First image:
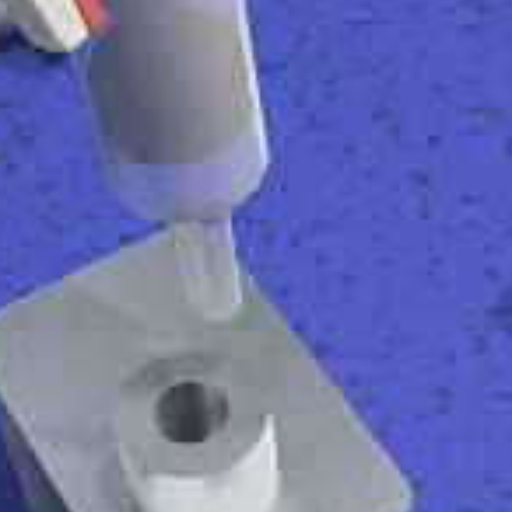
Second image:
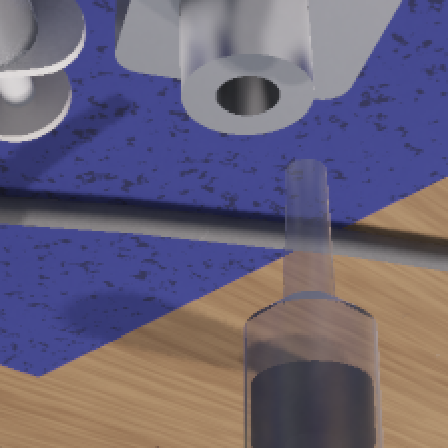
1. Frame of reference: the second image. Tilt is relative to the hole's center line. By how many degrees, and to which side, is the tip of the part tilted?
2° to the right

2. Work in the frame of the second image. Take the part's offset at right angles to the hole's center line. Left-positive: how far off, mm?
-6 mm
